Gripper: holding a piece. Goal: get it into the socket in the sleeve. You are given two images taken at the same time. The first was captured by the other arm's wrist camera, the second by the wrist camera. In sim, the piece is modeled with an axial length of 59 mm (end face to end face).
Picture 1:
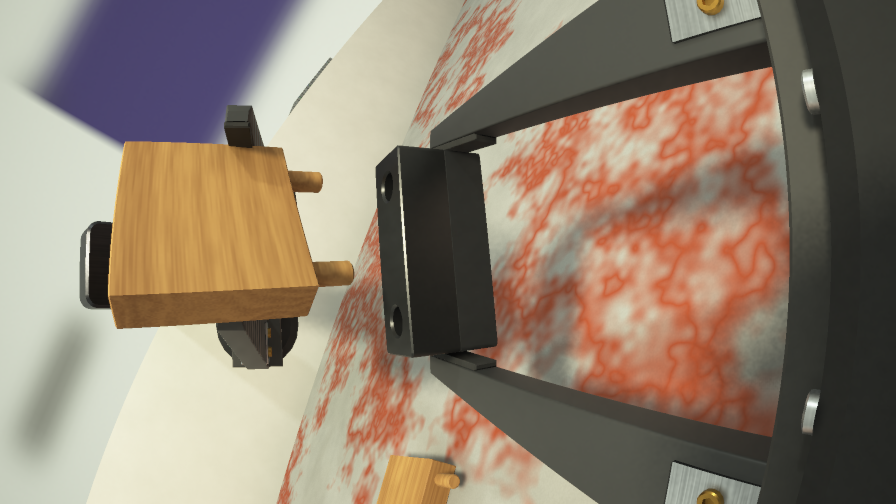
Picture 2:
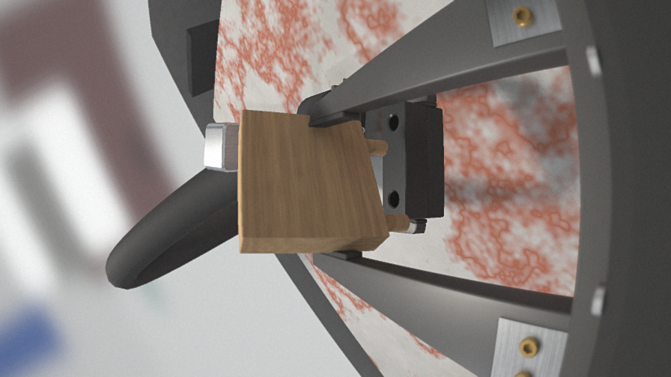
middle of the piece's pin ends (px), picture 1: [333, 223]
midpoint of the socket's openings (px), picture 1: [391, 252]
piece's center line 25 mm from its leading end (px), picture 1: [245, 223]
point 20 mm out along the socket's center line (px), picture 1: [313, 254]
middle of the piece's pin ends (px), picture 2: [395, 183]
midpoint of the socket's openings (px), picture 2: [393, 160]
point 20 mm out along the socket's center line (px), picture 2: [355, 158]
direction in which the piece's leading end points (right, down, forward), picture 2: [0.94, 0.04, 0.34]
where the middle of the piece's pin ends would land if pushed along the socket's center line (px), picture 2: [415, 183]
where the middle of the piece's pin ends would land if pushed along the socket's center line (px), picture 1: [370, 224]
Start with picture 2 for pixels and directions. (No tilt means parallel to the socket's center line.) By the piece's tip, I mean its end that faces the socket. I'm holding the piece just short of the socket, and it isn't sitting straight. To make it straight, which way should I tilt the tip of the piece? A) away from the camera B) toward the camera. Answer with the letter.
A
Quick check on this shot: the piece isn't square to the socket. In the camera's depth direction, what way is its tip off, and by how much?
Toward the camera, 8°
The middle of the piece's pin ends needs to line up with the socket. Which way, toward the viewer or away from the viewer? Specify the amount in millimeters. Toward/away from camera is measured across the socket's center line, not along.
16.0 mm away
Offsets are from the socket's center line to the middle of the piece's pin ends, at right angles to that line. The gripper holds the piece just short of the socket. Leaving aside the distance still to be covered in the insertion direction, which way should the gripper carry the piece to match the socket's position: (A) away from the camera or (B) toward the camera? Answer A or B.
A
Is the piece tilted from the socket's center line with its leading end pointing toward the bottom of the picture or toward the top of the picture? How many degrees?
1° down
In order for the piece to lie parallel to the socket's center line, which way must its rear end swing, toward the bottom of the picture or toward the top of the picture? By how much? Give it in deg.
1° down
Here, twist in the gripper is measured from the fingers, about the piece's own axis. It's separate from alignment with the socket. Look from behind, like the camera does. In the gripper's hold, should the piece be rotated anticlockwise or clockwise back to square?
It should be rotated clockwise by 32 degrees.
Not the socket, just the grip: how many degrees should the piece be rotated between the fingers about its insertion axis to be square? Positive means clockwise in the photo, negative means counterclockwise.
32°
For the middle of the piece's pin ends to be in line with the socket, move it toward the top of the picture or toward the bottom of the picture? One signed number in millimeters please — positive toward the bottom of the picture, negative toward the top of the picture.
-9.5
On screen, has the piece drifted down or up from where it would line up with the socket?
Down
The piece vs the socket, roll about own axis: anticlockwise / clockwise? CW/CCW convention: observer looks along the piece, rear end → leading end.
anticlockwise
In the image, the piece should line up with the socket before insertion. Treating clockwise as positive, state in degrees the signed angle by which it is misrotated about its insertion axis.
-32°
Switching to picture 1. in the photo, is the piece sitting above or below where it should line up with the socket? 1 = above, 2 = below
1
